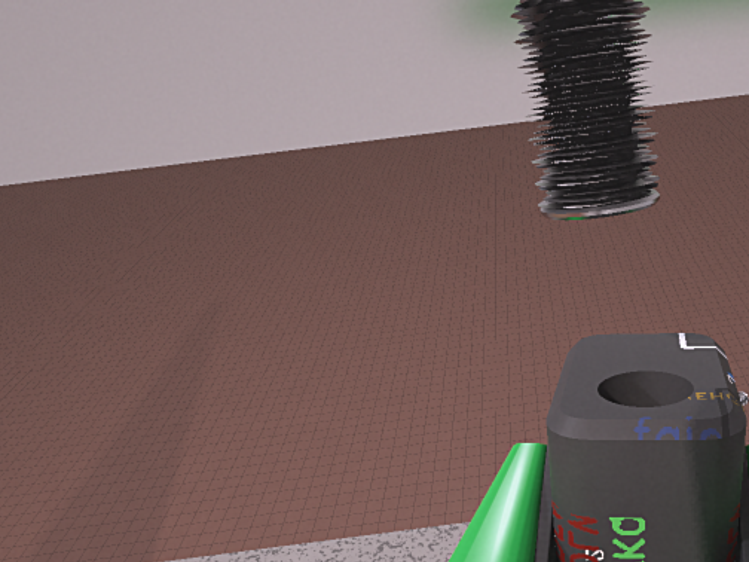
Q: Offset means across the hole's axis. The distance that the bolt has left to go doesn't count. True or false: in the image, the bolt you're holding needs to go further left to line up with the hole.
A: False
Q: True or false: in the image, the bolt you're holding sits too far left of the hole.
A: True
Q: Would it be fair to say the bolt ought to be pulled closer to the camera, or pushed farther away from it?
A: pushed
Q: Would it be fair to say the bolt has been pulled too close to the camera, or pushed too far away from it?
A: pulled
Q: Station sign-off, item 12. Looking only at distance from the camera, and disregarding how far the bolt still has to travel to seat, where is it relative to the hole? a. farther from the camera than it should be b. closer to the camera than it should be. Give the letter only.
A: b
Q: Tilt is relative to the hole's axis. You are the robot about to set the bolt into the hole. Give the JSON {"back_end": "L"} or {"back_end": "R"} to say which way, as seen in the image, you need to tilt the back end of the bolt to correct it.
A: {"back_end": "R"}
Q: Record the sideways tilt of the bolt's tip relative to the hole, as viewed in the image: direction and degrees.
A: Right, 4°
